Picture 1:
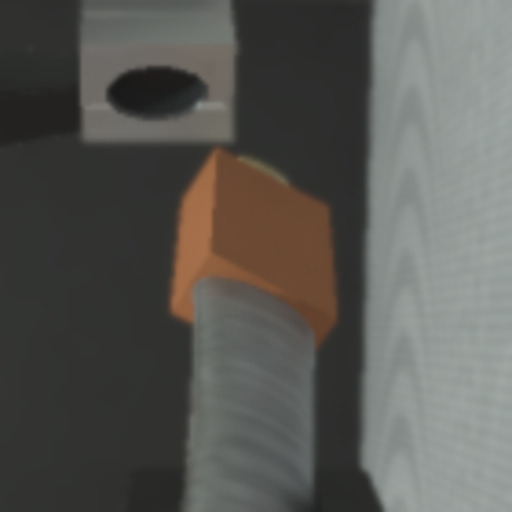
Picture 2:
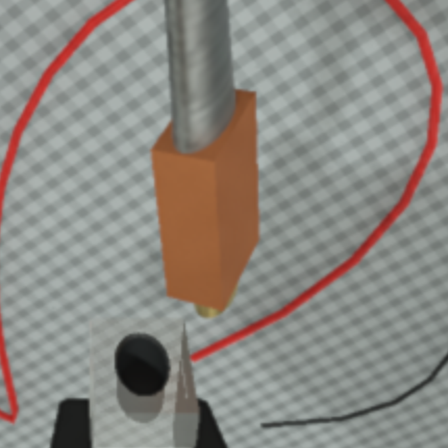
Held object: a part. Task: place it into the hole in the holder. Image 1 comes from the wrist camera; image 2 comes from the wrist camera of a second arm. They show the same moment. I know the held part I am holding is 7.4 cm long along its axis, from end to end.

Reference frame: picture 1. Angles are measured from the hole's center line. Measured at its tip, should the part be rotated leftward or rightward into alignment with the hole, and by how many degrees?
Leftward, 4°
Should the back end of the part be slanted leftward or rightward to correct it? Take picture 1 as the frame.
It should be slanted rightward.
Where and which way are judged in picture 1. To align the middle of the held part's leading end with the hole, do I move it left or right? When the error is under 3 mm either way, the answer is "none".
left
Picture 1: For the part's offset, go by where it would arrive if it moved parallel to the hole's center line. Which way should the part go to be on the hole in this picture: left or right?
left
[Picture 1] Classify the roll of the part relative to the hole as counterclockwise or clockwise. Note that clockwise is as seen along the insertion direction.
clockwise
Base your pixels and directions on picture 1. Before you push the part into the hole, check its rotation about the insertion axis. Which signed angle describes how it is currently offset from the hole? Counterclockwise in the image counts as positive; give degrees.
-28°
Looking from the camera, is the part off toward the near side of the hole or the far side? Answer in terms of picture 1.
Far side
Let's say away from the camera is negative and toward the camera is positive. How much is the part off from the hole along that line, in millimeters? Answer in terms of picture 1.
-12 mm
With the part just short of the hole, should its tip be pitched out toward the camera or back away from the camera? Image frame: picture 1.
Out toward the camera
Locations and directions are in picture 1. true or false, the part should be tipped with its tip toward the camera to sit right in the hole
true
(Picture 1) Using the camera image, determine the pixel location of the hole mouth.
(157, 93)
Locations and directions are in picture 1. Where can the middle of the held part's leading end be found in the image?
(255, 183)
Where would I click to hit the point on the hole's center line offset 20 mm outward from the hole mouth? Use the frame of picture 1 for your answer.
(161, 196)
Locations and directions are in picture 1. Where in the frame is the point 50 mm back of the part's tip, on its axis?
(252, 434)
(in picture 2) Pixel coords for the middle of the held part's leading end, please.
(216, 294)
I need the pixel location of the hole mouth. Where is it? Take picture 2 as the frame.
(142, 363)
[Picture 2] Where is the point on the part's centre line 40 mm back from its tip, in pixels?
(199, 45)
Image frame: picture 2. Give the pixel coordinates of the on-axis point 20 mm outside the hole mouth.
(150, 240)
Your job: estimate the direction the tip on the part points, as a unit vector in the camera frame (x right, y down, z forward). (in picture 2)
[0.15, 0.76, 0.63]
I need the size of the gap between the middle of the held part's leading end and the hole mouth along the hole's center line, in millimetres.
2 mm
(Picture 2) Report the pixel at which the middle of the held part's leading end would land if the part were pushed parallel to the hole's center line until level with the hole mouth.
(214, 304)
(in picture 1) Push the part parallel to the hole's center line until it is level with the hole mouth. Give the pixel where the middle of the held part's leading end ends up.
(254, 174)
